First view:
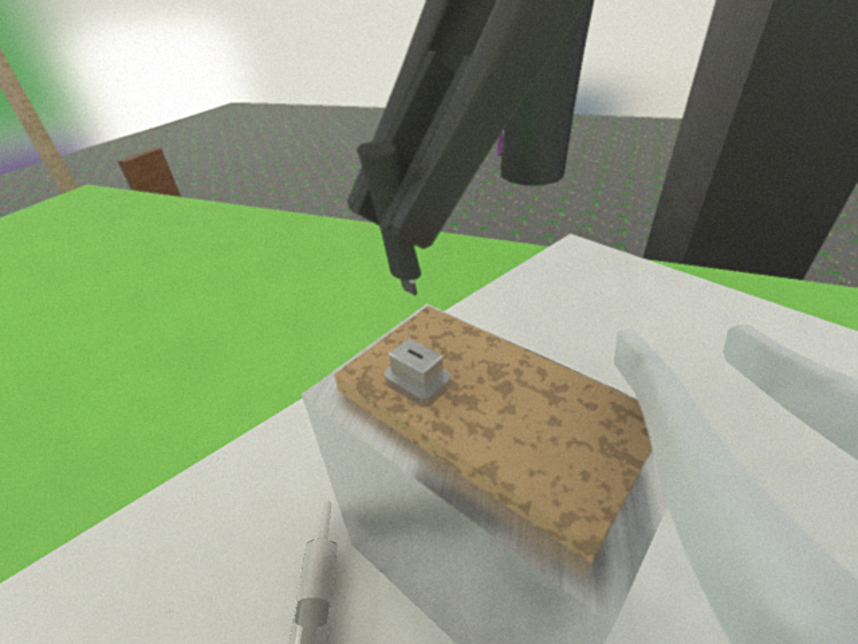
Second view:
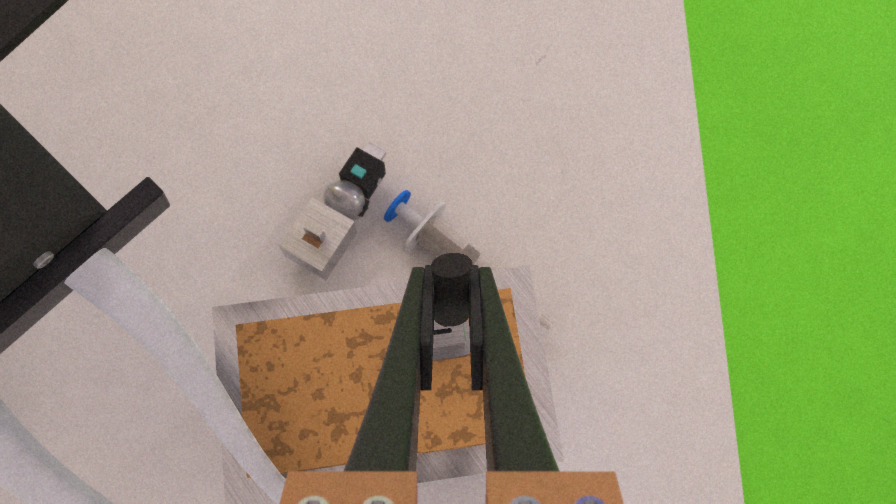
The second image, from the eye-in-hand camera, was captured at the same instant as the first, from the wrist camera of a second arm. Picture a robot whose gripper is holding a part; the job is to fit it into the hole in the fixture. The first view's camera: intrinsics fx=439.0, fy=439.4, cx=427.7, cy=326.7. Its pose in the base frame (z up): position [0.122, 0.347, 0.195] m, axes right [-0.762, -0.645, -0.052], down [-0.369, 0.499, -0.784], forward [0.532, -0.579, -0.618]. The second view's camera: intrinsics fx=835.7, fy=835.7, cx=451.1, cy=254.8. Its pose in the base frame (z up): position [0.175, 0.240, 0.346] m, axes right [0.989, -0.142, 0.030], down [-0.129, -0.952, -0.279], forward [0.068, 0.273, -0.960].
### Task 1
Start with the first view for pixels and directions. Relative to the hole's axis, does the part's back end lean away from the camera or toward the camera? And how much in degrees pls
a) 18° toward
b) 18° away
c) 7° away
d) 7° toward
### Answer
d
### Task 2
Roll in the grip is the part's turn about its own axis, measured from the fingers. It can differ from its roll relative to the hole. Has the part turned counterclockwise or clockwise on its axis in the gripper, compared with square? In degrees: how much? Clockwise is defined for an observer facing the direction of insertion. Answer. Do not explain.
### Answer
Counterclockwise, 7°
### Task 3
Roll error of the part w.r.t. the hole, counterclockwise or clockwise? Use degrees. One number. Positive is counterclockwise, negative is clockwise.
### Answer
-1
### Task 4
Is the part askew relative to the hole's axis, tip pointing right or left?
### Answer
Right
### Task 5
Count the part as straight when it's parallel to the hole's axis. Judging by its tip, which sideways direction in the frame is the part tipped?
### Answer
Right
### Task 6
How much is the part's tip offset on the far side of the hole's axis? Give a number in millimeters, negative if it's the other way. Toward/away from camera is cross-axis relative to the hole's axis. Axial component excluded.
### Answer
2.8
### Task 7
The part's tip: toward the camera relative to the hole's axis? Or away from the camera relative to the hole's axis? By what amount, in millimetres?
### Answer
Away, 2.8 mm
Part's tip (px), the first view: (410, 292)
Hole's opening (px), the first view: (415, 353)
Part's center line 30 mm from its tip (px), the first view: (383, 182)
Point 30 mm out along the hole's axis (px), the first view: (406, 256)
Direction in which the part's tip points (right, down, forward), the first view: [0.15, 0.69, 0.71]
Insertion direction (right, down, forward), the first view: [0.05, 0.78, 0.62]
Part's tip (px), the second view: (451, 324)
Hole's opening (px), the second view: (442, 331)
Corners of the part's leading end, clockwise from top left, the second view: (443, 324), (459, 322), (459, 325), (443, 327)
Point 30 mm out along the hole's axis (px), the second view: (444, 308)
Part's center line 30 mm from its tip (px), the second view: (451, 277)
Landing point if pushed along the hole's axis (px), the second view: (449, 337)
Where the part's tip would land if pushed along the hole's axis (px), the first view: (415, 347)
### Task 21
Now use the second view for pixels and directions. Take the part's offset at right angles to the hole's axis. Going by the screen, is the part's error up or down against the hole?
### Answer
The error is down on the screen.
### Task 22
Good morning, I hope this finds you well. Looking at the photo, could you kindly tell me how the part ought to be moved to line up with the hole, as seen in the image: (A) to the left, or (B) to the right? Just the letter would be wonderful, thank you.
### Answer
A
